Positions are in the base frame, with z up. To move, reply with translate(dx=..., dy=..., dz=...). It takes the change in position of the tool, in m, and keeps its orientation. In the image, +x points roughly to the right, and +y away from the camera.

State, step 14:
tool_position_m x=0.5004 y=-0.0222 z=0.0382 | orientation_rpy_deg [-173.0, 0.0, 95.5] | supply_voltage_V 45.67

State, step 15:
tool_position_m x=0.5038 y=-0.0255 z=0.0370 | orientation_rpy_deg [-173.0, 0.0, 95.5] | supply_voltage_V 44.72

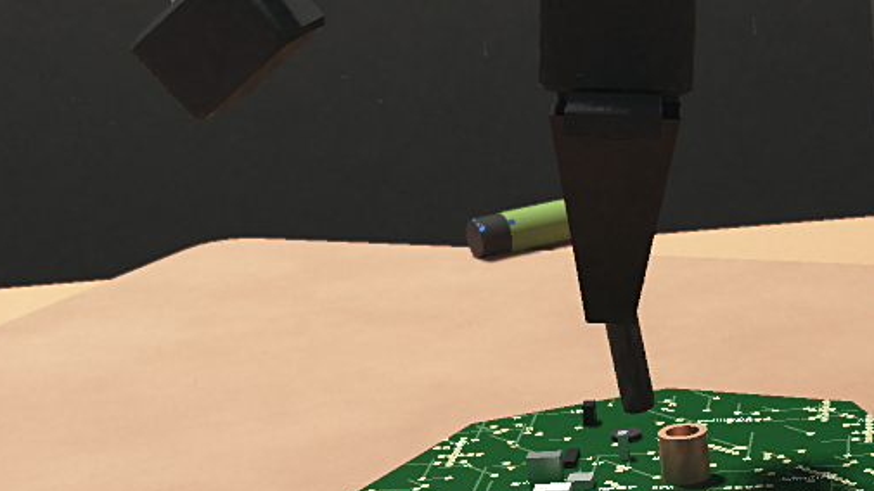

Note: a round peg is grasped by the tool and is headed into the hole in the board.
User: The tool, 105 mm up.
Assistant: translate(dx=0.0000, dy=0.0000, dz=0.1050)
